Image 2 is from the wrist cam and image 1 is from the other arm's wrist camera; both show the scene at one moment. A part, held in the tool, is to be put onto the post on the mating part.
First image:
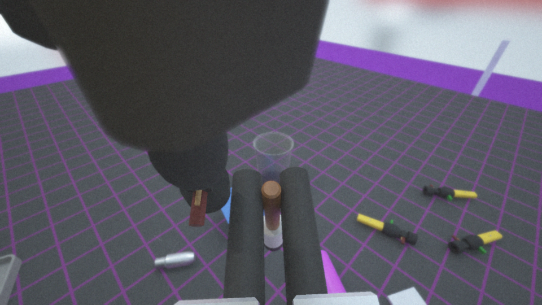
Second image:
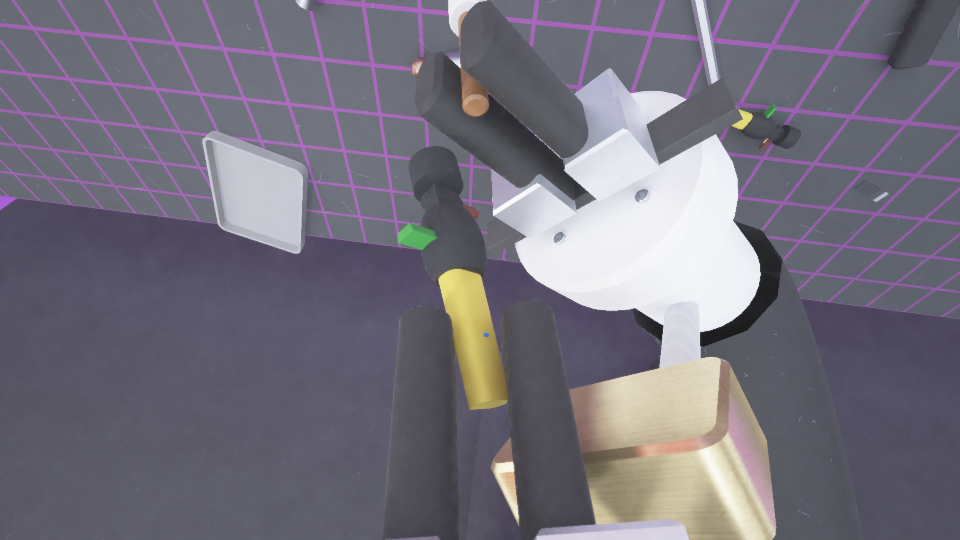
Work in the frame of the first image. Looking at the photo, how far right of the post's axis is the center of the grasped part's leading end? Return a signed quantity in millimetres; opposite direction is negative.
-21.2
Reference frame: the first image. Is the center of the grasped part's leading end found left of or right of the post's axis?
Left
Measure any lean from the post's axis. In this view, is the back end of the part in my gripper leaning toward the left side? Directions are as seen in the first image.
No
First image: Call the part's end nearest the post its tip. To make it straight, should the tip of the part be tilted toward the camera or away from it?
The tip should be tilted 8° toward the camera.
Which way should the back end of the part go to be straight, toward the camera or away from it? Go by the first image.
Away from the camera, by 8°.
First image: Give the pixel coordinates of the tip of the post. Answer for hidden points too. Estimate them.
(271, 188)
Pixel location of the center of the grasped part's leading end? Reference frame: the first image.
(208, 192)
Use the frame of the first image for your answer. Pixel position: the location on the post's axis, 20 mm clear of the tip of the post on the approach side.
(269, 157)
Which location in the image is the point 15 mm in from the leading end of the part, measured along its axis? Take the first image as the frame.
(201, 174)
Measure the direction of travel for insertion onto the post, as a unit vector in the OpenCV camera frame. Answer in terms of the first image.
[0.01, 0.56, 0.83]
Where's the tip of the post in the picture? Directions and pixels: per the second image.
(475, 107)
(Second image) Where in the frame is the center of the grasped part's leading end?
(432, 164)
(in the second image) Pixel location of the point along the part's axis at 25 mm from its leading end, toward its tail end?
(448, 230)
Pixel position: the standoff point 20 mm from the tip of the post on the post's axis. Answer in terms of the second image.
(480, 163)
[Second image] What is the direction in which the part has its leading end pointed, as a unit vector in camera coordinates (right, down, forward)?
[-0.23, -0.86, 0.45]
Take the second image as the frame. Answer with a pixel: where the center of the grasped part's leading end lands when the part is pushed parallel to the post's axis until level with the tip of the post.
(432, 154)
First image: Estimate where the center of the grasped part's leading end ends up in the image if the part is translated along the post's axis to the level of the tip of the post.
(211, 196)
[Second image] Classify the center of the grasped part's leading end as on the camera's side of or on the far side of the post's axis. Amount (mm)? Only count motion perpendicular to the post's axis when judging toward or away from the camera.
17.1 mm to the far side
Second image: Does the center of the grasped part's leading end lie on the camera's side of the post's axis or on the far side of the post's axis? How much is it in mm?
17.1 mm to the far side
